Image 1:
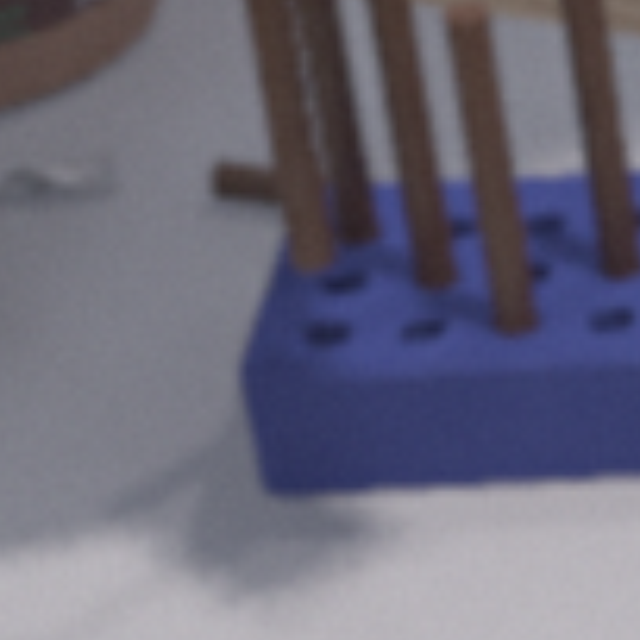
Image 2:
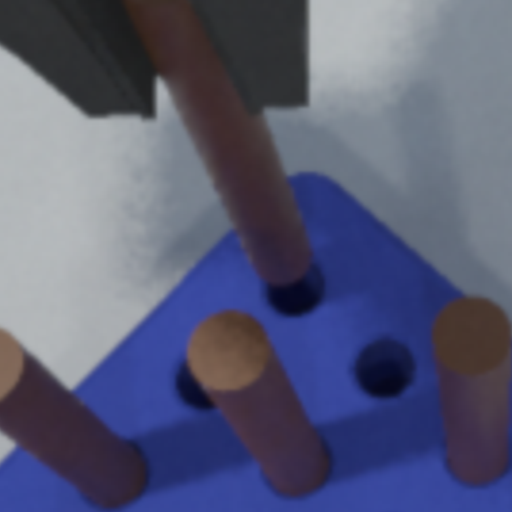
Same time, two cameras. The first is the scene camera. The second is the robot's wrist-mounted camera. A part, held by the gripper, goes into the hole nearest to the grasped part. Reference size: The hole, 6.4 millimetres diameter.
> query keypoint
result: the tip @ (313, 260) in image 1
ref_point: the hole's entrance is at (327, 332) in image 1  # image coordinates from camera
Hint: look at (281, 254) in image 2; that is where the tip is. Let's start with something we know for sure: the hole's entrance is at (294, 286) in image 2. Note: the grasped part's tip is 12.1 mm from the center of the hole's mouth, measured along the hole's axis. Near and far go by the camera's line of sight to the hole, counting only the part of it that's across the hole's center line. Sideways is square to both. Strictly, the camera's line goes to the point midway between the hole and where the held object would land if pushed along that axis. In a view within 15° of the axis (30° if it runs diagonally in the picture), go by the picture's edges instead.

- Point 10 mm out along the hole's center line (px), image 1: (316, 272)
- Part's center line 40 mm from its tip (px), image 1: (268, 6)
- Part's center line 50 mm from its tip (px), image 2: (204, 69)
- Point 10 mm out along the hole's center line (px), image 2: (284, 260)
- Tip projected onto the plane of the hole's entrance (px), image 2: (294, 286)
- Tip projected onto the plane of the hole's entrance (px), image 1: (327, 333)
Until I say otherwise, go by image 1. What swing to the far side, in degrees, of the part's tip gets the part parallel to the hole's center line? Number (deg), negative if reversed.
0
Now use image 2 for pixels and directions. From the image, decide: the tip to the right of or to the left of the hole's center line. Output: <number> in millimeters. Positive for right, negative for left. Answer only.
-0.1
